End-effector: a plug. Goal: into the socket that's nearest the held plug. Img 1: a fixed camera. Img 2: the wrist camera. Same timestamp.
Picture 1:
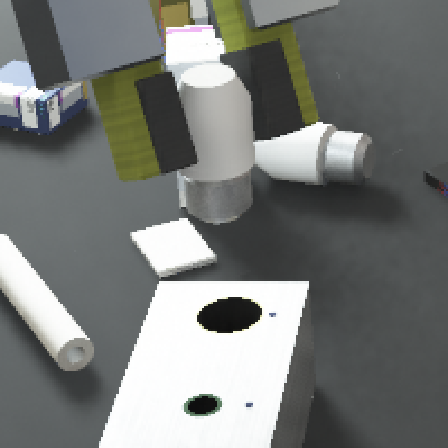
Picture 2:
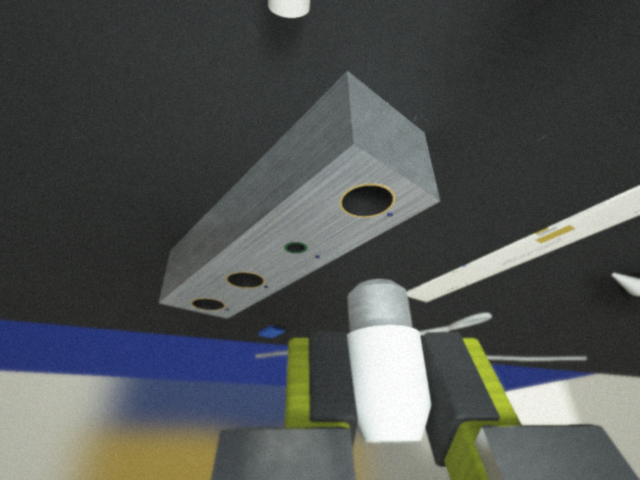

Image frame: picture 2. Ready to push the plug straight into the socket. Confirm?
Yes. It's lined up and straight, so slide it straight in.
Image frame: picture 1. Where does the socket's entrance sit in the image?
[229, 315]
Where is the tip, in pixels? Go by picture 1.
[220, 211]
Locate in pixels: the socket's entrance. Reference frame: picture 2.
[367, 201]
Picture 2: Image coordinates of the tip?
[376, 287]
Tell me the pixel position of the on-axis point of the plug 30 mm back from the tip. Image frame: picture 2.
[388, 404]
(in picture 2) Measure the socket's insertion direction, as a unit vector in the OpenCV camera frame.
[-0.02, -0.86, 0.52]
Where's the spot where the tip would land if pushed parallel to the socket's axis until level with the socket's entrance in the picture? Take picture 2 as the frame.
[367, 201]
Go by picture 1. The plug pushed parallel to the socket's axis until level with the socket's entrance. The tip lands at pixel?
[229, 314]
